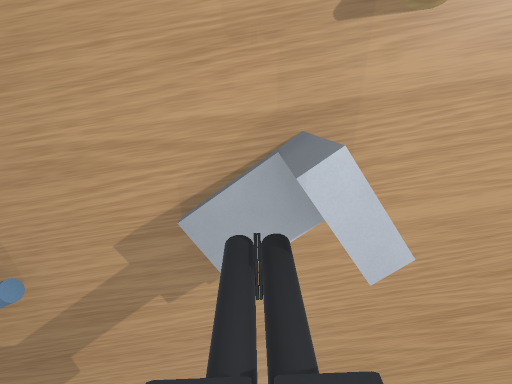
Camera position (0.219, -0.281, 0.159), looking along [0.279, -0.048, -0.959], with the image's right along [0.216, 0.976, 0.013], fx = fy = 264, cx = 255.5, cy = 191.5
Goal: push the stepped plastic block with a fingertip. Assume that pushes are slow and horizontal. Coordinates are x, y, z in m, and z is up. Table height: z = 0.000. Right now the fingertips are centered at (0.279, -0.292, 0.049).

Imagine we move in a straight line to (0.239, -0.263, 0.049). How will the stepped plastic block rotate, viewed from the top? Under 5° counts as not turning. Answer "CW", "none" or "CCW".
CW

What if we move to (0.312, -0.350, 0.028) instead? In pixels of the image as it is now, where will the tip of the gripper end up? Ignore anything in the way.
(172, 301)

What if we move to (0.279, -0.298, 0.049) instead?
(243, 253)

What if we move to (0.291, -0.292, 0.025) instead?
(261, 248)
